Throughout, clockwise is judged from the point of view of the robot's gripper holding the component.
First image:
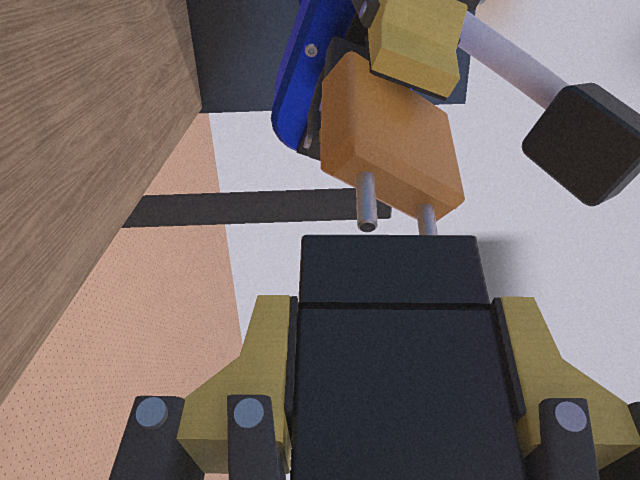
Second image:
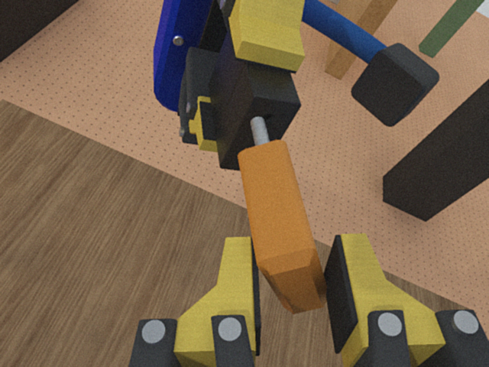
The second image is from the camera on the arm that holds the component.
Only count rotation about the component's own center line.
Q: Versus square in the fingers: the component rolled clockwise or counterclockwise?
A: counterclockwise
